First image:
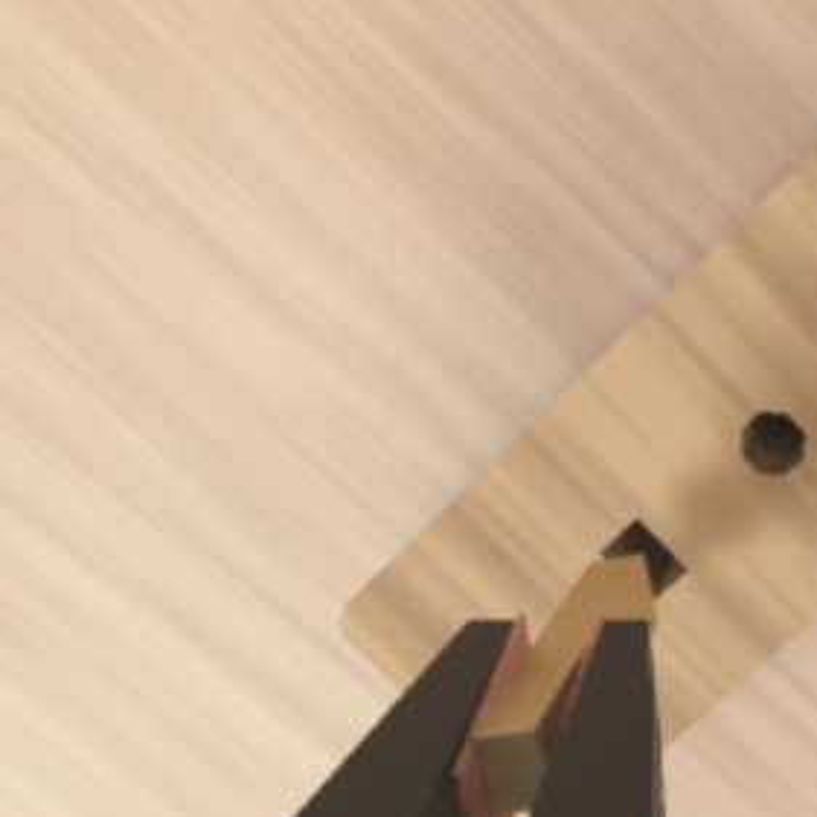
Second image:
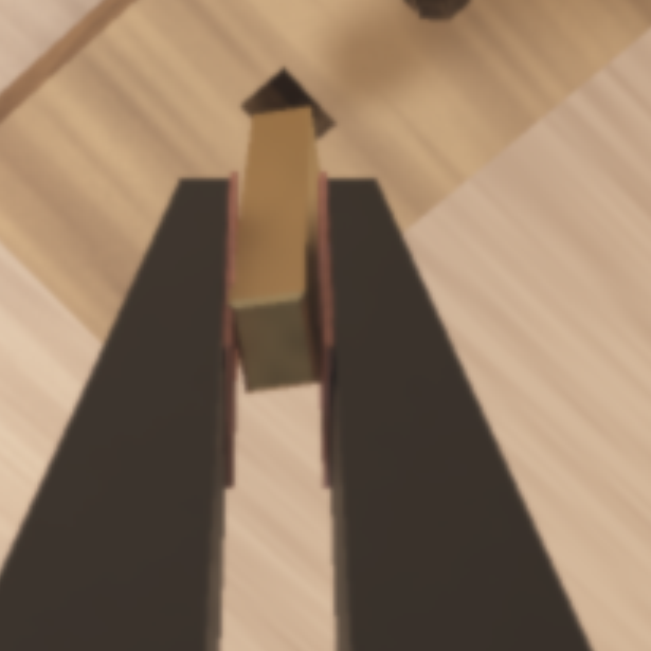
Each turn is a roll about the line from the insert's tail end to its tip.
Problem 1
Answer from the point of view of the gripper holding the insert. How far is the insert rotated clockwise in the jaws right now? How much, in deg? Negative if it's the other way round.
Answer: -9
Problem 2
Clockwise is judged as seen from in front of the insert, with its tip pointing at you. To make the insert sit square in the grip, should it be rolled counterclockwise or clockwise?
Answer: counterclockwise
